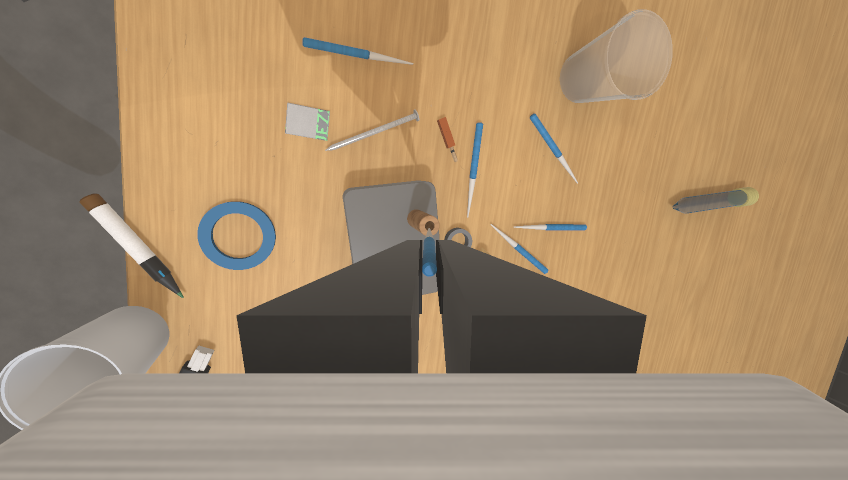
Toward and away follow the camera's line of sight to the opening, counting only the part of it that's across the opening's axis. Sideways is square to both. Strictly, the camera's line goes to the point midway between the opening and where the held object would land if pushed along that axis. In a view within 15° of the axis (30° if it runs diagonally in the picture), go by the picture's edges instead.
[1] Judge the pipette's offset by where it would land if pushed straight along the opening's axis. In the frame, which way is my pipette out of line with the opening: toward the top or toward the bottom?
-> bottom
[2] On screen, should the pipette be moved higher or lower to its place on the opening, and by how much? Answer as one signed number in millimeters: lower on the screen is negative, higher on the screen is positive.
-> +1.7 mm
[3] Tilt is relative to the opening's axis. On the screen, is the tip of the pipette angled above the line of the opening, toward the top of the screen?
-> Yes
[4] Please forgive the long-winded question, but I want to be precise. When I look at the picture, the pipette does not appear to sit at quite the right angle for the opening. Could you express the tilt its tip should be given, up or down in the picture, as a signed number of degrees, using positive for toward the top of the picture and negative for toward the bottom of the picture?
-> -10.1°
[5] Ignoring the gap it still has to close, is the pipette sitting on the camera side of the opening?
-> Yes
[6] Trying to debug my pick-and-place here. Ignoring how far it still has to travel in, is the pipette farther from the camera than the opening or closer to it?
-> Closer
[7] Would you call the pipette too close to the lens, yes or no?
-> Yes
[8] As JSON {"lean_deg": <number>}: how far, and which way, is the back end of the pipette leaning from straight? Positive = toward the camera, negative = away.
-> {"lean_deg": 13.1}
